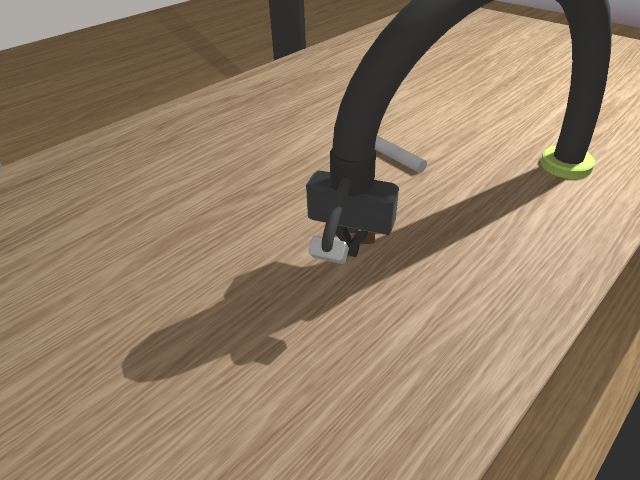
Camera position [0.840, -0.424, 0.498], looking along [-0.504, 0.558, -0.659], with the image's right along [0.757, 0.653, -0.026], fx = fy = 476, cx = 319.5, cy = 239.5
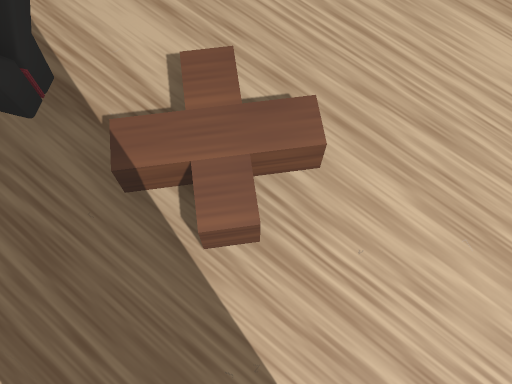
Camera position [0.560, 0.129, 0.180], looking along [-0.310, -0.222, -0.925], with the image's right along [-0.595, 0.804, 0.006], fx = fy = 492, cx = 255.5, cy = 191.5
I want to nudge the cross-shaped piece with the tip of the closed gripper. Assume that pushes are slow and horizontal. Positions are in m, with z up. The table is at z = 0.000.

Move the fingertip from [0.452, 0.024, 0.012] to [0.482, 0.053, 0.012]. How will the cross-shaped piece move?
It slides along with almost no turn.
